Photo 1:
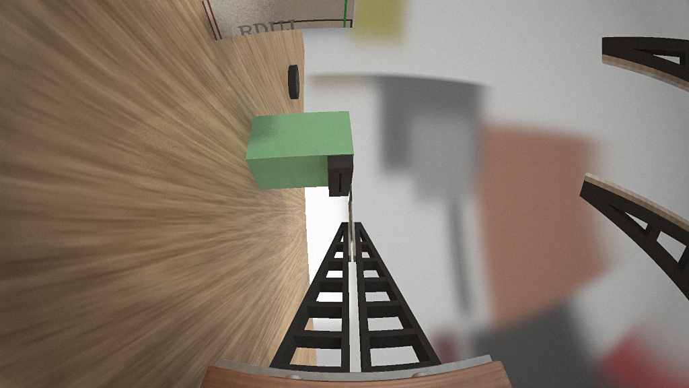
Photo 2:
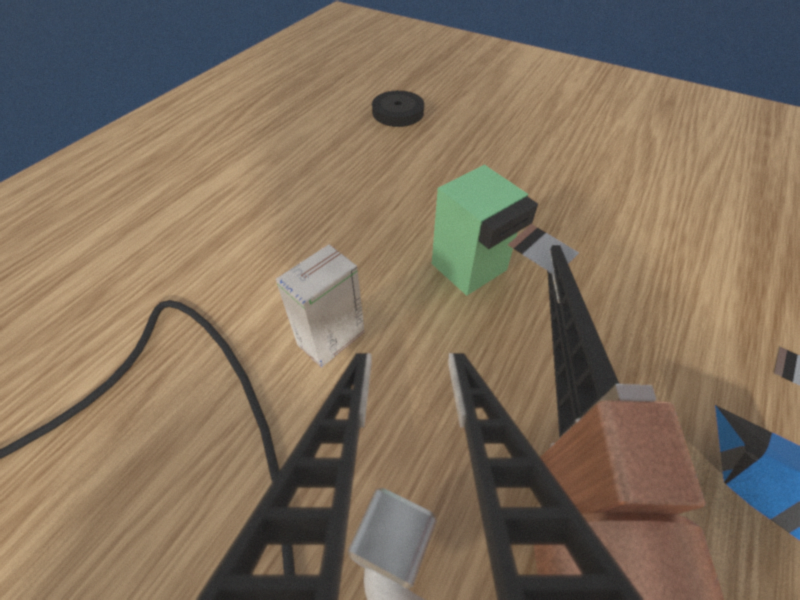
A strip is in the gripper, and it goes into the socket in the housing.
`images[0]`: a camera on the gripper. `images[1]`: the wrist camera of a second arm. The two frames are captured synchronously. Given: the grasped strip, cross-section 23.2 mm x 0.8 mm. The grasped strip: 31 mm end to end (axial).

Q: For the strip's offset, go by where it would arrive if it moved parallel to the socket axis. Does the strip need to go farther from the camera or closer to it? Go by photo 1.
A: Farther from the camera, by 7 mm.
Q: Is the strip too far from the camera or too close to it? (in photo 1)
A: Too close to the camera, by 7 mm.
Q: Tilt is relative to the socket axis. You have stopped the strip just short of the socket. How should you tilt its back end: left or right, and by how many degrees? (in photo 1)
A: Right, 3°
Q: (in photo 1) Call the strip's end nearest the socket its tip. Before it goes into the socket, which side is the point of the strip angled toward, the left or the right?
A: It's angled toward the right.
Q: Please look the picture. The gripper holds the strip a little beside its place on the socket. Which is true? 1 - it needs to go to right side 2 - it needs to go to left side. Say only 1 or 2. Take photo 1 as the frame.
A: 2
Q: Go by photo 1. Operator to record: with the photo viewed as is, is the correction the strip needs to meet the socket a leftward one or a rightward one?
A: Leftward
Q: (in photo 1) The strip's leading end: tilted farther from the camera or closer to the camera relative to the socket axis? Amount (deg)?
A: Closer, 8 degrees
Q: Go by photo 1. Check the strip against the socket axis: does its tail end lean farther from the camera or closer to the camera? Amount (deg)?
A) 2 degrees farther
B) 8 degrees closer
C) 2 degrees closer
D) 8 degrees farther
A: D
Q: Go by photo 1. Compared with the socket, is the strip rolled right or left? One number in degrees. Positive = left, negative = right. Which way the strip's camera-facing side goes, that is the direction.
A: 0
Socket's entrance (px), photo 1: [340, 183]
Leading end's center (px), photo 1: [349, 191]
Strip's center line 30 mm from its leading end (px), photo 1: [351, 239]
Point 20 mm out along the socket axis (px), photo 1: [342, 211]
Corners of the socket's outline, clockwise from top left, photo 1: [339, 174], [341, 174], [340, 192], [338, 192]
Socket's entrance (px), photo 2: [514, 226]
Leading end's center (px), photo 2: [519, 234]
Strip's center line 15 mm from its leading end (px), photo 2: [542, 248]
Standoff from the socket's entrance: 10 mm
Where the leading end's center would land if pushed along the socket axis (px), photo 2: [507, 225]
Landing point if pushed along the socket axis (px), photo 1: [348, 177]
